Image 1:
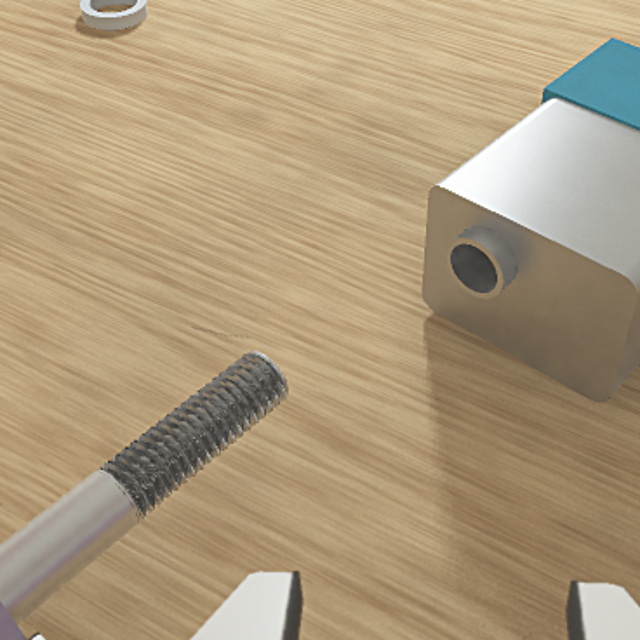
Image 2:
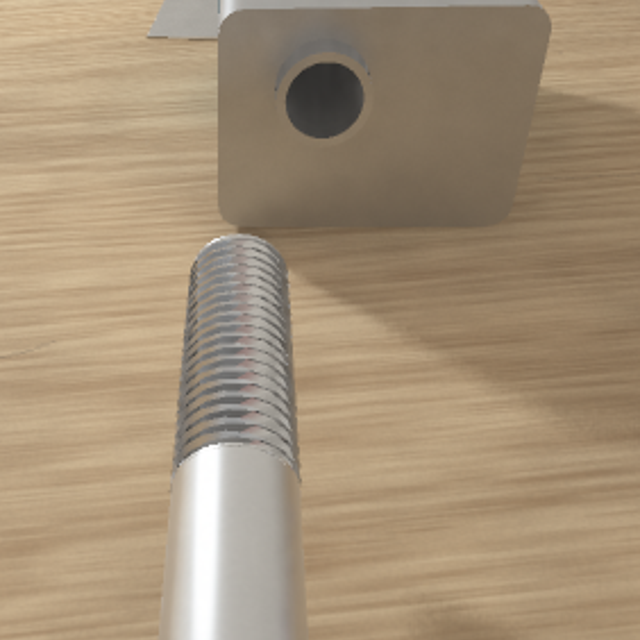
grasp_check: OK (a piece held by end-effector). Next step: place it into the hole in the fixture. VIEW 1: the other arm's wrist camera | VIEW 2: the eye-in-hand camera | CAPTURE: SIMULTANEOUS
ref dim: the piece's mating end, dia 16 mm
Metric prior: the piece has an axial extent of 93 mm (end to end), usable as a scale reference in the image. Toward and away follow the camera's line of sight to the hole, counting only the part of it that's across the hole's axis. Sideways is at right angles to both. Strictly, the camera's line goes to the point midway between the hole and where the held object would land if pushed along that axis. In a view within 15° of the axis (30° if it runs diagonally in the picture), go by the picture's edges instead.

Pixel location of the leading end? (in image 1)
[267, 374]
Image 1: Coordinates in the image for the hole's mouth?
[473, 268]
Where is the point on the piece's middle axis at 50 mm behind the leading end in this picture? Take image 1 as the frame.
[112, 500]
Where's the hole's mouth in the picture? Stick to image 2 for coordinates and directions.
[324, 101]
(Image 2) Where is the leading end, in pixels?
[238, 275]
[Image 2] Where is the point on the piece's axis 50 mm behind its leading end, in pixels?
[235, 497]
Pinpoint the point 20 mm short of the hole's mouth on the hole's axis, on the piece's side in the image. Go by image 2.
[330, 141]
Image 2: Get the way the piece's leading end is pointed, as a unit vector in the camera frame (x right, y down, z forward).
[0.06, -0.65, 0.76]
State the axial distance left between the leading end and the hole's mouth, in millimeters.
65.6 mm
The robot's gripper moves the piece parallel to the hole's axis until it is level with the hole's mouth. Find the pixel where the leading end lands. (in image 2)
[241, 110]
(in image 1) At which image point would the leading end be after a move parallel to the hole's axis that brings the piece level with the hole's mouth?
[424, 247]
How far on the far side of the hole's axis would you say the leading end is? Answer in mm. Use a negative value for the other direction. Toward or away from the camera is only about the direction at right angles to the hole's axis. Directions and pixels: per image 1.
+10.8
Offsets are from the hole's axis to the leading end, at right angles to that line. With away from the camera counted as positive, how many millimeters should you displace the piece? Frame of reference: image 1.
-10.8 mm
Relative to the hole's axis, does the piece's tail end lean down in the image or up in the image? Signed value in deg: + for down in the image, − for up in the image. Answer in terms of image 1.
0
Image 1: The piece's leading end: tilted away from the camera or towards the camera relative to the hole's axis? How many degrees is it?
0°
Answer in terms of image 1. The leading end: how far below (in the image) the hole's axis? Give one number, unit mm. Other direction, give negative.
-13.7
